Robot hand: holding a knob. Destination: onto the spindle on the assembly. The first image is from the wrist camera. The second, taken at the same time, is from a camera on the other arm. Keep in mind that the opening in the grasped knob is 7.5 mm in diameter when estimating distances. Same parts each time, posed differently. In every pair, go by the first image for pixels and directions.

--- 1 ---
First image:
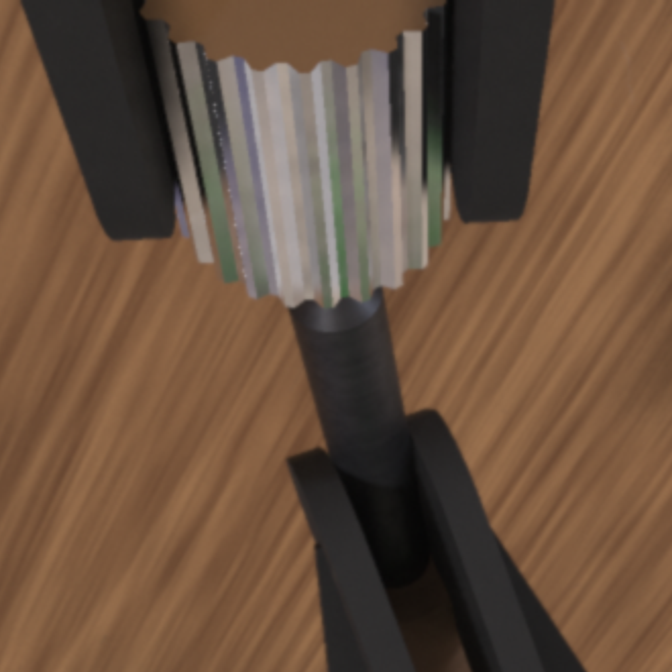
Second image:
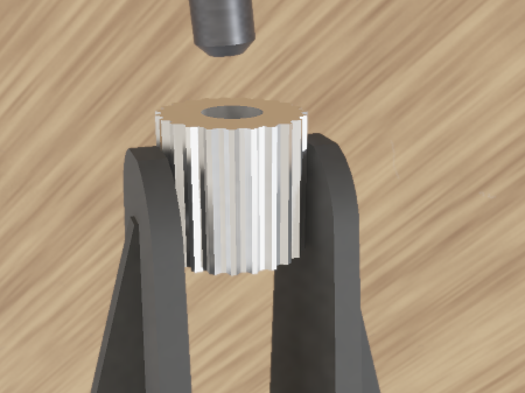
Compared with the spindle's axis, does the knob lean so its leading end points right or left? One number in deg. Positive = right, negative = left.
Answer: -5
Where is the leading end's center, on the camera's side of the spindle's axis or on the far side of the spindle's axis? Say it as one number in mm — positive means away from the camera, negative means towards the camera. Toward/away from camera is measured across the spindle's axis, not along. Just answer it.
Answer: 0.0

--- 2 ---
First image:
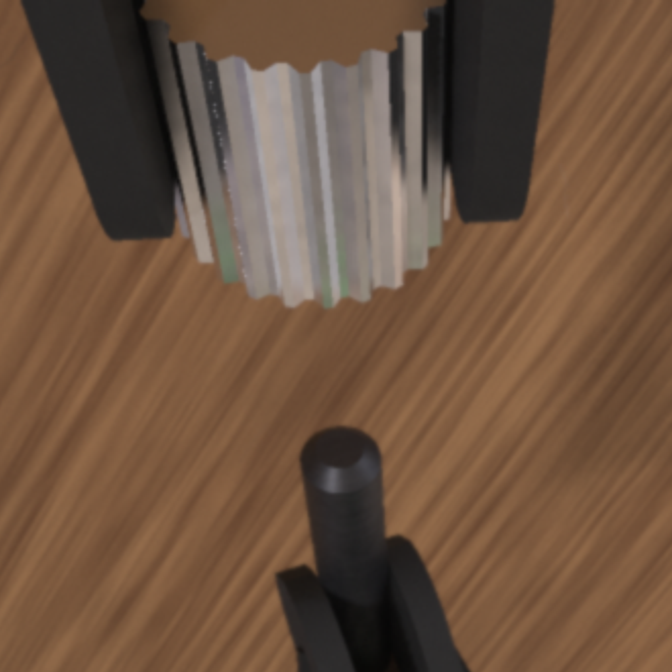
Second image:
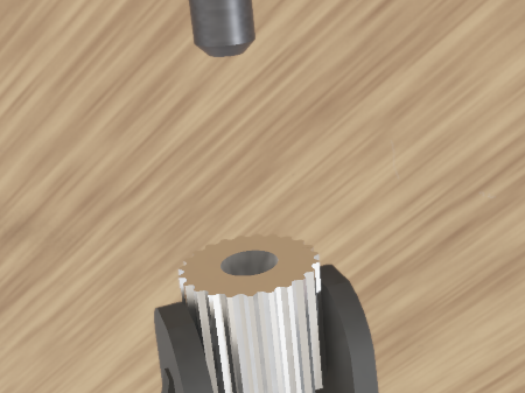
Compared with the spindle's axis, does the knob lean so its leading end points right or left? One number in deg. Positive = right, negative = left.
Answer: 0
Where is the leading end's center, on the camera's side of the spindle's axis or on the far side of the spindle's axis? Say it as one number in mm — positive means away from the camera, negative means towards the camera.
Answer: 0.0
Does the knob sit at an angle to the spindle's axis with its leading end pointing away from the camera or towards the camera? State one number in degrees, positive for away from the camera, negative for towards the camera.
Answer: 0
